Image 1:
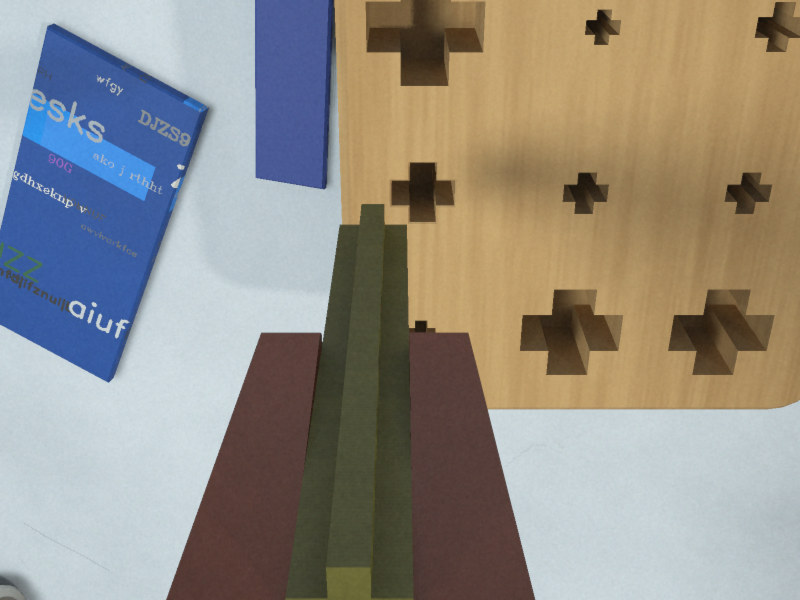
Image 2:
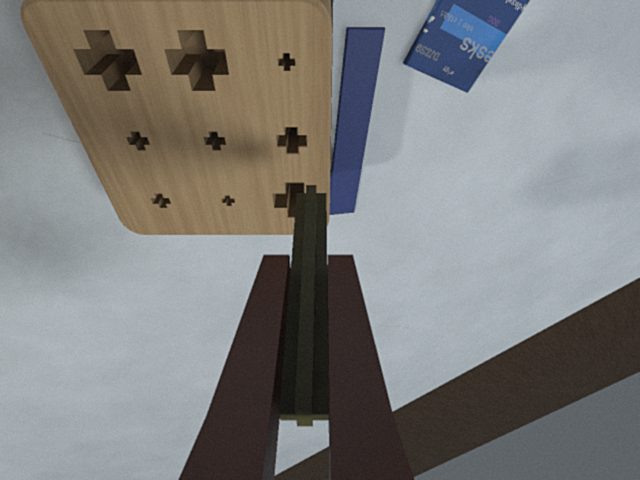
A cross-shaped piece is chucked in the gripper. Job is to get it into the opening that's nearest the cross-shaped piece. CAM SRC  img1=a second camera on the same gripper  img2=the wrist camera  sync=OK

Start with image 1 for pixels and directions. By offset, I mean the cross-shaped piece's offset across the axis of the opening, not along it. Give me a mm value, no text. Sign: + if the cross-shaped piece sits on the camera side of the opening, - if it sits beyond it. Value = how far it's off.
4.7
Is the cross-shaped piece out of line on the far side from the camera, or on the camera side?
On the camera side, 4.7 mm.
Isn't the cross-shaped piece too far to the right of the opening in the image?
No
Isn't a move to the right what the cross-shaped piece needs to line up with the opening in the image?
Yes
